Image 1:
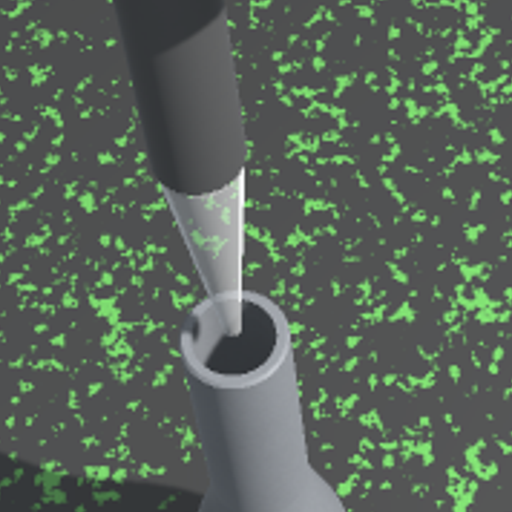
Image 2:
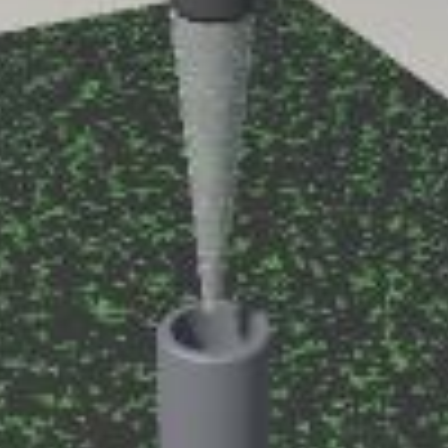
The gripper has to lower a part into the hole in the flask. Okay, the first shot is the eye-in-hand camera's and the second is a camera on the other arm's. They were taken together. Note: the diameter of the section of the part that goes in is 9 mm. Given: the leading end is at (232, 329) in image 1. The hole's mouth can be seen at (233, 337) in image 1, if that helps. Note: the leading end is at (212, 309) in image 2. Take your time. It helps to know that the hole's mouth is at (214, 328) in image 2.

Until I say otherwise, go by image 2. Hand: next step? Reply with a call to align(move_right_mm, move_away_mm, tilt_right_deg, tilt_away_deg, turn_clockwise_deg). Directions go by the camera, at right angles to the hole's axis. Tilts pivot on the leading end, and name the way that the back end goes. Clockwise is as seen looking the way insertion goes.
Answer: align(0.2, -0.1, 0, 0, 0)
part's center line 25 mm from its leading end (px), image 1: (209, 212)
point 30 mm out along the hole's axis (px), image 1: (207, 196)
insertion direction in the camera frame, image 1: [0.08, 0.46, 0.88]
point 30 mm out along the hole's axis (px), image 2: (214, 75)
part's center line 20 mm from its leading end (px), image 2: (212, 141)
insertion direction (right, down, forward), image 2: [-0.01, 0.97, 0.24]
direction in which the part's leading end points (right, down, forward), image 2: [-0.01, 0.97, 0.24]
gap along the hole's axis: 2.3 mm
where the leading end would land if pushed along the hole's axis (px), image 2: (212, 327)
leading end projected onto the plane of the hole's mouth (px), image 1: (233, 338)
